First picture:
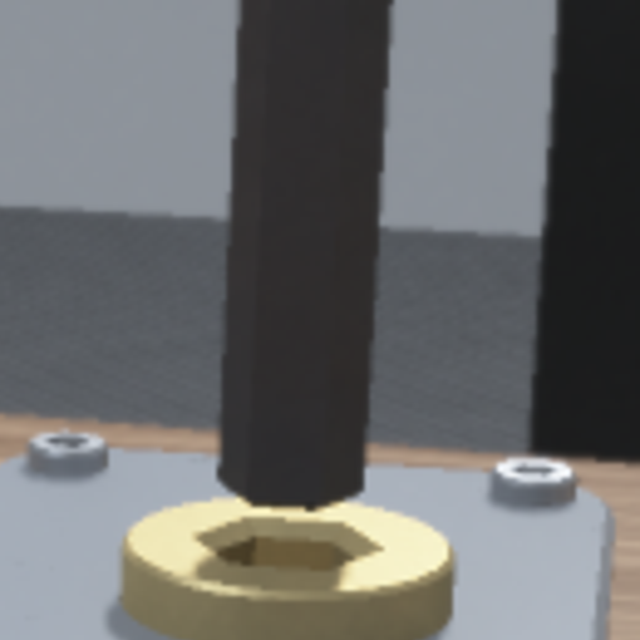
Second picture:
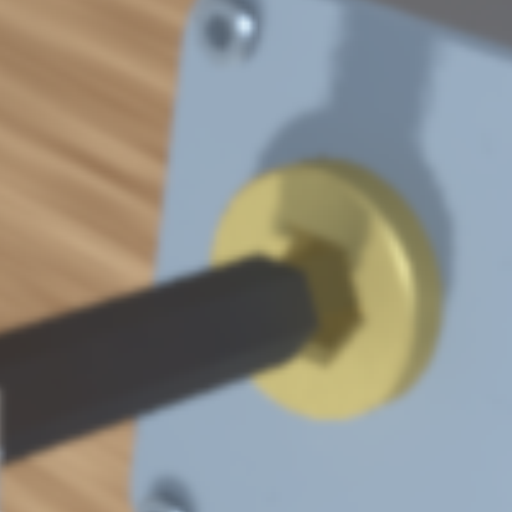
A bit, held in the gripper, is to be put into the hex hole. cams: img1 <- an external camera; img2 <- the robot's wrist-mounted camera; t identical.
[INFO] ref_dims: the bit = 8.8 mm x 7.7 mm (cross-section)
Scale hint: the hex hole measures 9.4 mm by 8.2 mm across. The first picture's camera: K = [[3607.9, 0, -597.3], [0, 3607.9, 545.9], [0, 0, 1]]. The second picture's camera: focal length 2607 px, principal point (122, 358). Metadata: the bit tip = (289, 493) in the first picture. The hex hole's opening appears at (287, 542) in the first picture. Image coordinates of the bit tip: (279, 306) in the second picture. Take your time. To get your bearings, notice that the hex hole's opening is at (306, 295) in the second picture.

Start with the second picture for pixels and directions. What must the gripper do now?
It's lined up and straight, so slide it straight in.
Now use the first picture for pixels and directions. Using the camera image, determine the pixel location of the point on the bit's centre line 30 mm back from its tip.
(314, 7)
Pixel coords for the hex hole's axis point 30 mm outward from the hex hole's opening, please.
(308, 60)
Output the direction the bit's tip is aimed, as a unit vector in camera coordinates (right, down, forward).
[0.03, 0.95, 0.31]
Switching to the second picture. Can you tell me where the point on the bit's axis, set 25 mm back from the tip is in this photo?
(50, 382)
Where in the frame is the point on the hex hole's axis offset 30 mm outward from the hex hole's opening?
(33, 391)
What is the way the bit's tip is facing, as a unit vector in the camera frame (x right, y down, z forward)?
[0.68, -0.23, 0.70]
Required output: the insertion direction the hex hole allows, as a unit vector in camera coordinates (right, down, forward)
[0.67, -0.24, 0.70]
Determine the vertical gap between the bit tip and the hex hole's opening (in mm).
3.2 mm
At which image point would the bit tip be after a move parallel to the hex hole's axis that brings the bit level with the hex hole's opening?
(305, 296)
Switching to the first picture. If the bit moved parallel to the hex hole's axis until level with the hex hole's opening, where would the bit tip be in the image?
(287, 542)
